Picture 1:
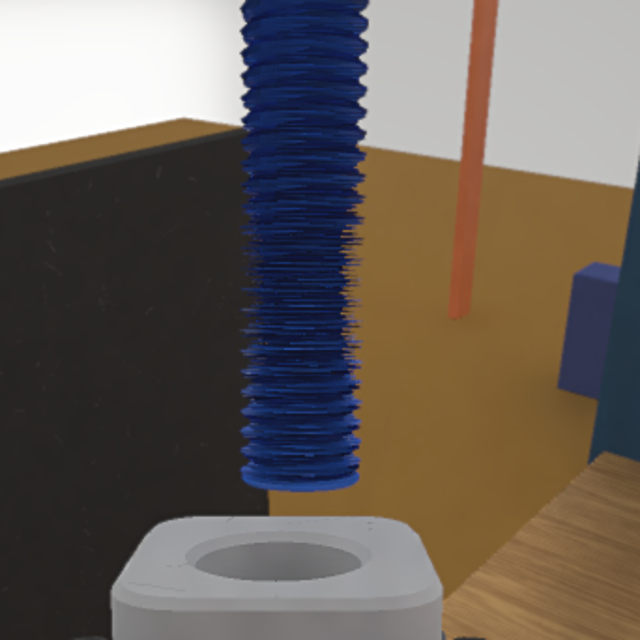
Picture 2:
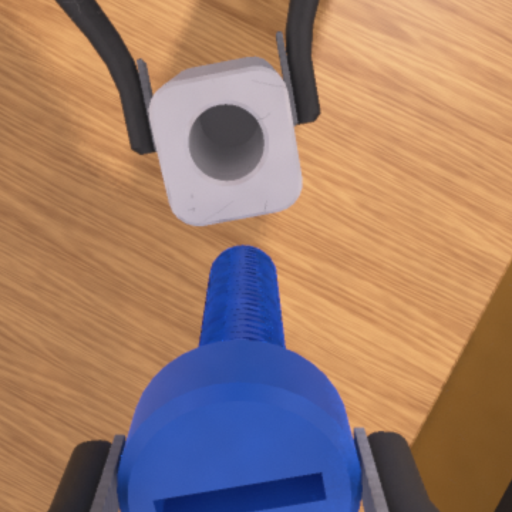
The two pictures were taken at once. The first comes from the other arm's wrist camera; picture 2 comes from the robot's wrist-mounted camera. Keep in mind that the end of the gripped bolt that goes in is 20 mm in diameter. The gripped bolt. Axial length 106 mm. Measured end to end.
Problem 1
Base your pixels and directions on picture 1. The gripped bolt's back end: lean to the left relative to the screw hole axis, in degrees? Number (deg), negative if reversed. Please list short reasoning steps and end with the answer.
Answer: Tip at (300, 480)
50 mm back along its center line: (303, 163)
If it were straight, that would be at (300, 163)
The difference has a component of 3.1 px to the right
At about 6.45 px/mm, that's 3.1 / 6.45 = 0.5 mm
Its back end leans asin(0.5 / 50) = 1° that way, so its tip points to the left
=> -1

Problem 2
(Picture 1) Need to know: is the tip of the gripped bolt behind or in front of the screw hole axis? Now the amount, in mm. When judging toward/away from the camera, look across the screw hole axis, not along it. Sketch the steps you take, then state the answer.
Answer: Tip at (300, 480), screw hole at (278, 553)
Gap along the axis ≈ 1.9 mm
Pushed straight in, it lands at (300, 491)
Its miss has a component of 60.7 px away from the viewer
Scale that way ≈ 1.62 px/mm
Offset = 60.7 / 1.62 = 37.5 mm
=> Behind, 37.5 mm
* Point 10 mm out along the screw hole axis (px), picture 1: (278, 475)
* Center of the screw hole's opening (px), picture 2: (226, 143)
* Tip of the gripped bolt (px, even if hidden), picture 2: (243, 276)
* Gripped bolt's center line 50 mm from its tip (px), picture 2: (242, 348)
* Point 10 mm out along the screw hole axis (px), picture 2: (225, 149)
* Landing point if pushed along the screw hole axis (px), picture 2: (243, 274)

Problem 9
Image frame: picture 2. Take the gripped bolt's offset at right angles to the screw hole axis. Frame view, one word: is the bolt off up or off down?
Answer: down

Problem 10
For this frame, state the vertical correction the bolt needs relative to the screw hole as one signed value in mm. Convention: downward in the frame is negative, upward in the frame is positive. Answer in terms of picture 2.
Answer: +37.5 mm
